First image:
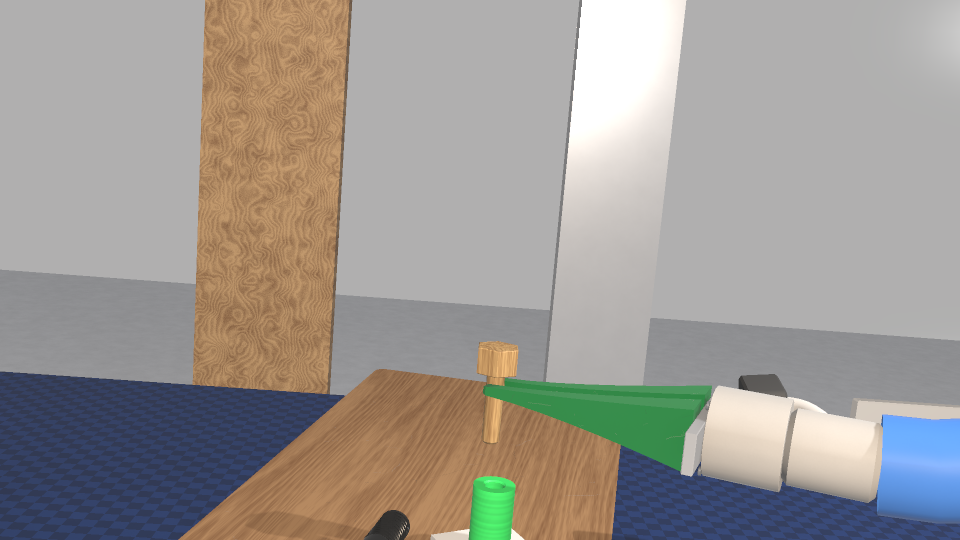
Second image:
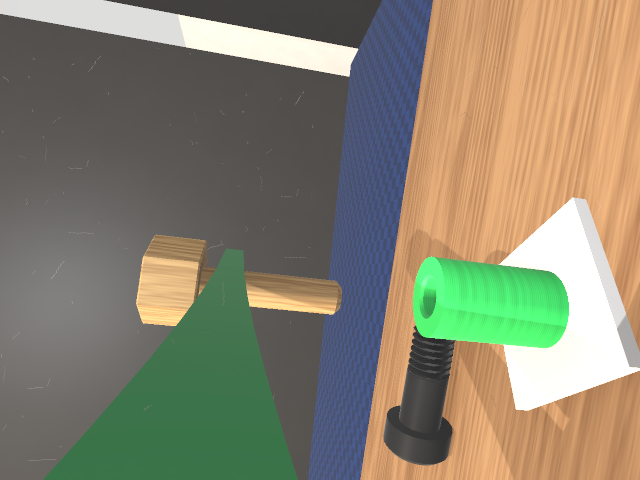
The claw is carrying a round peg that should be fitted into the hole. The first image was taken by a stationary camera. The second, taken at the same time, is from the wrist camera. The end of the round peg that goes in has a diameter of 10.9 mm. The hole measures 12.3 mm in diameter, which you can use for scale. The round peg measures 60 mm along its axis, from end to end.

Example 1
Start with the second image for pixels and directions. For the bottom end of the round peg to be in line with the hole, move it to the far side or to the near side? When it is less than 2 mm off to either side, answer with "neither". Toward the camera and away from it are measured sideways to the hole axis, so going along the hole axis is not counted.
near side

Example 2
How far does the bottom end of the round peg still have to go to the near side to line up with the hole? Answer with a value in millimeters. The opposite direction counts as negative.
5

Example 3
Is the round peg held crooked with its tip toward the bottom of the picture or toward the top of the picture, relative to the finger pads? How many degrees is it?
0°
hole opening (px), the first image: (494, 484)
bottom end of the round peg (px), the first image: (490, 442)
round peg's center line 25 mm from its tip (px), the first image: (493, 402)
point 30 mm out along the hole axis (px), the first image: (498, 437)
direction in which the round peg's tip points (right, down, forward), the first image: [-0.08, 0.98, 0.16]
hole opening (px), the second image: (427, 296)
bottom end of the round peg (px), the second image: (339, 298)
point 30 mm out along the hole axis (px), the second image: (337, 286)
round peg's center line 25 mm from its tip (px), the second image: (262, 290)
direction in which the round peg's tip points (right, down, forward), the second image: [0.98, 0.12, 0.16]
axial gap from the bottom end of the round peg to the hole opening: 28 mm
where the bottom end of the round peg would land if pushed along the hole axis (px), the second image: (420, 306)
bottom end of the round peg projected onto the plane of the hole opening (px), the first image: (486, 486)
